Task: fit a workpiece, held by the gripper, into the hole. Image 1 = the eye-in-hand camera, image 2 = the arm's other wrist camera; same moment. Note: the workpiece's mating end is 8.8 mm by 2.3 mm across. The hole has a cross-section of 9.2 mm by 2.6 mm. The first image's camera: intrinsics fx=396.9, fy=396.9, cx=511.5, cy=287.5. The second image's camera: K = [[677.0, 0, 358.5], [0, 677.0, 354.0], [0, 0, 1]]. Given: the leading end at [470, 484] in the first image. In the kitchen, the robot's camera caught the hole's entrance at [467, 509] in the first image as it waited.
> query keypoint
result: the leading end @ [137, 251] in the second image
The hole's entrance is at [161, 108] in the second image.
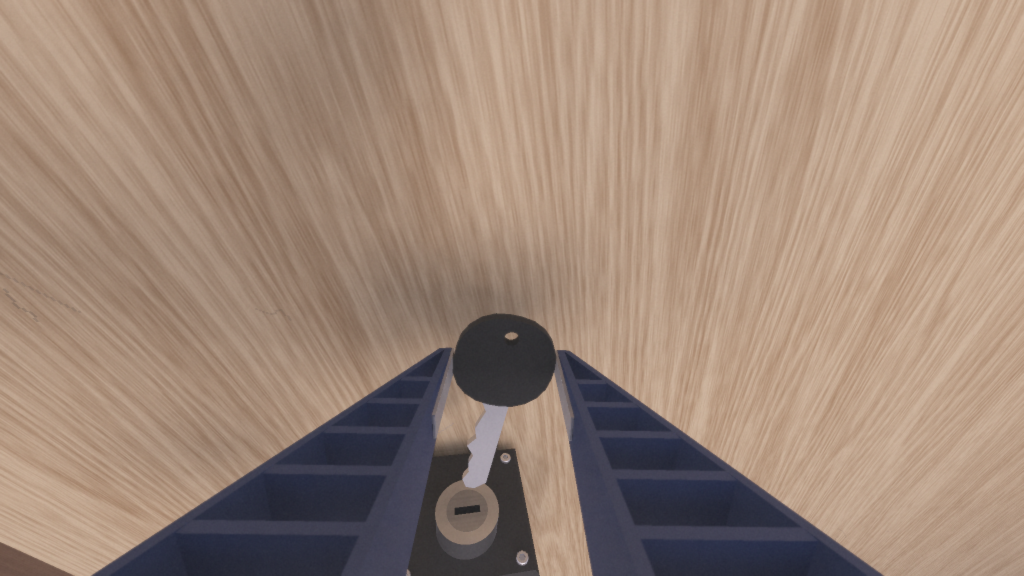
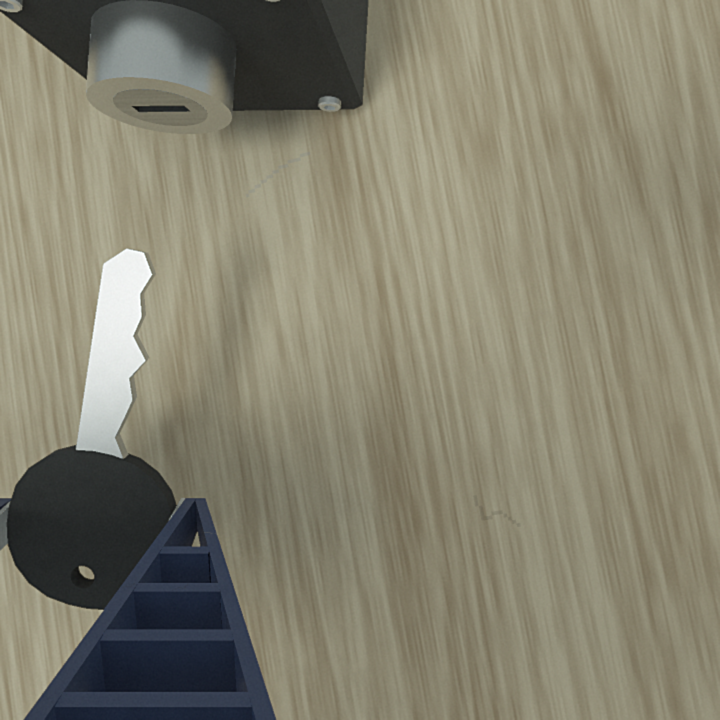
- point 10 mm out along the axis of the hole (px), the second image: [156, 169]
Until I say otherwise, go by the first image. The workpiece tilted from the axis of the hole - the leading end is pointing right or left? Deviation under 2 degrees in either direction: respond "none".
left
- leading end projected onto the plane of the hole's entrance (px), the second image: [148, 98]
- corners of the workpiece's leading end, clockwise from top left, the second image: [126, 249], [131, 249], [148, 252], [143, 253]
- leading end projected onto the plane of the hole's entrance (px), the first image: [468, 521]
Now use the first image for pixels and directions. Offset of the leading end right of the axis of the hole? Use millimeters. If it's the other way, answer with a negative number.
+0.7
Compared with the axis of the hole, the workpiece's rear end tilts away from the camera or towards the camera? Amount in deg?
away, 12 degrees
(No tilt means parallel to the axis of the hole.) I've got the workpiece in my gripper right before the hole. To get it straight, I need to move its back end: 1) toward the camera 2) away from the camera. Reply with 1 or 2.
1
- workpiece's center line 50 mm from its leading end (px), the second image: [91, 544]
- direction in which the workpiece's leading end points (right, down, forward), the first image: [-0.24, 0.90, 0.37]
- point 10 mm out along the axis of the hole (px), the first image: [467, 495]
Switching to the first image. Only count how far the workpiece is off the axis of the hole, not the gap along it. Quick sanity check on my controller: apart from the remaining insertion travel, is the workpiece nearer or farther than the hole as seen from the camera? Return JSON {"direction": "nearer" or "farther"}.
{"direction": "nearer"}
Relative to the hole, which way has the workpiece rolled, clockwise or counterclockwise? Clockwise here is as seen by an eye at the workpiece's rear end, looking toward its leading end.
clockwise
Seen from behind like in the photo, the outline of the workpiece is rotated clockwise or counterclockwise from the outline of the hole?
clockwise
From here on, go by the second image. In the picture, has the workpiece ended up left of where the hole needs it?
Yes
